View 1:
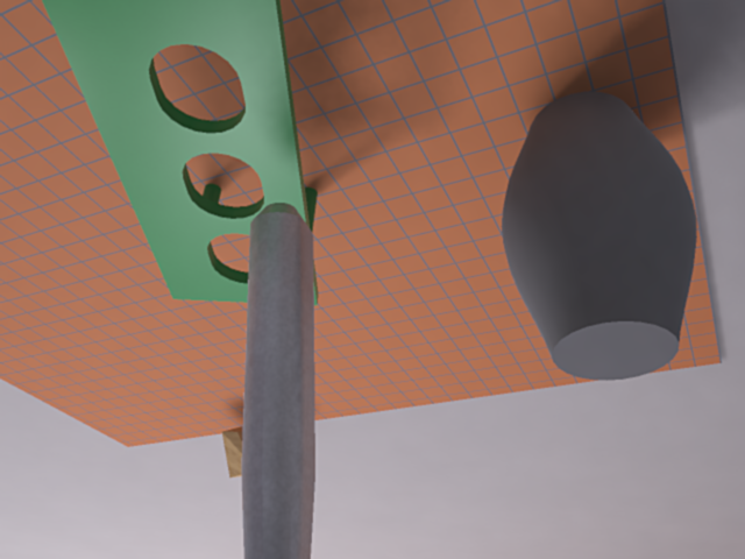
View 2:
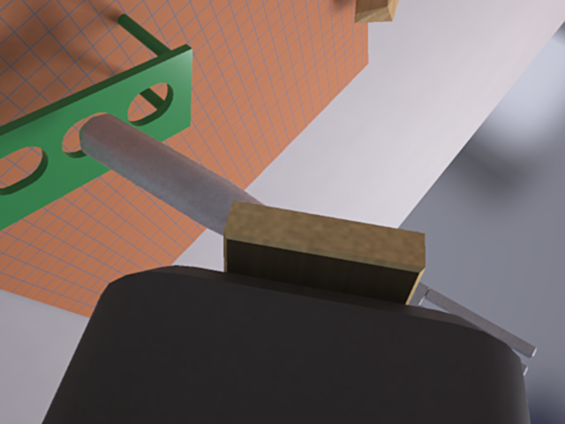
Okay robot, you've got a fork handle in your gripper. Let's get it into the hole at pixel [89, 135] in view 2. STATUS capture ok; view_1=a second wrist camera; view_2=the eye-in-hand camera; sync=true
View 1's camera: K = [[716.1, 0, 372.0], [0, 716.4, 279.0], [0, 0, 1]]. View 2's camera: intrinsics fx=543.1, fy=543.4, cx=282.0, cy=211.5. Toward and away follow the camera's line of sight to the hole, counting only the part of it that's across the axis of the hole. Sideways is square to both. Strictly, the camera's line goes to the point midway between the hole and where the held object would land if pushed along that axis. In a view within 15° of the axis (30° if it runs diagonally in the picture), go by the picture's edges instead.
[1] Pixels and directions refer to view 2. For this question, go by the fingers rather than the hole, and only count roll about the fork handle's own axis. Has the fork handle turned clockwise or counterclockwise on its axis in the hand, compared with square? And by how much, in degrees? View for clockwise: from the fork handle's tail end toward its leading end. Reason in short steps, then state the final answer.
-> Across its leading end, its midline runs from (80, 138) to (100, 119)
Square in the fingers, that would run from (79, 136) to (101, 121)
So it's rolled about 13° counterclockwise
Final answer: 13 degrees counterclockwise
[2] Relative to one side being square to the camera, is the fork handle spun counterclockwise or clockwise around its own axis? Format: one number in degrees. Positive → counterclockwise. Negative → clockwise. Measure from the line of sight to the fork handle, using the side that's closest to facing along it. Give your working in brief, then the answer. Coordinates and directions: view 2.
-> Across its leading end, its midline runs from (80, 138) to (100, 119)
Square to the camera, that would run from (82, 141) to (97, 116)
So it's rolled about 21° clockwise
Final answer: -21
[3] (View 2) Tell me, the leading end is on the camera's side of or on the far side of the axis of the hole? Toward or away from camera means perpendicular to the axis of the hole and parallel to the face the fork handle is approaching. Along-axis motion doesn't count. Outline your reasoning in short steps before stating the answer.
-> View 2: leading end at (90, 128), hole at (89, 135)
View 1: leading end at (282, 214), hole at (224, 187)
Let g be the gap along the axis, d the offset away from view 2's camera, and s the offset downward in view 2
s ≈ -1.7 mm
In view 2 it looks -1.3 mm out along the axis: 0.77 g + 0.63 d = -1.3
In view 1 it looks 12.3 mm across the axis (right is positive): -0.72 d - 0.7 s = 12.3
Solving: g = 10.9 mm, d = -15.4 mm
Final answer: Camera's side
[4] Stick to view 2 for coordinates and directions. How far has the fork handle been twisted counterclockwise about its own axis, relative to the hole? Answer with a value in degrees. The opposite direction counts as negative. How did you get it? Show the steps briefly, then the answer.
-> Across its leading end, its midline runs from (80, 138) to (100, 119)
Matched to the hole, that would run from (79, 136) to (101, 121)
So it's rolled about 13° counterclockwise
Final answer: 13
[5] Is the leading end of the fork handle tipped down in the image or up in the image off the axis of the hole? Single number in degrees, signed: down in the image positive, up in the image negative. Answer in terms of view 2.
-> 10
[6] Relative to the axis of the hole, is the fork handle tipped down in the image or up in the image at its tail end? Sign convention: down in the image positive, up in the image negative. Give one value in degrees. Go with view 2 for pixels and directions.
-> -10
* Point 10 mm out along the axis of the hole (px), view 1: (215, 223)
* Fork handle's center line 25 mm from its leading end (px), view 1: (281, 330)
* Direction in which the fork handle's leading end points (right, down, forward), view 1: [-0.04, -0.90, 0.43]
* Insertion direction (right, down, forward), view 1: [0.06, -0.82, 0.57]
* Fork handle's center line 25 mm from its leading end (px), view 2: (148, 163)
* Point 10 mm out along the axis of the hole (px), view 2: (106, 152)
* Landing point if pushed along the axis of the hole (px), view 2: (70, 109)
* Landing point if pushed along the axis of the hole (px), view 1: (289, 174)
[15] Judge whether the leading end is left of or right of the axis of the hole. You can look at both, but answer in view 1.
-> Right
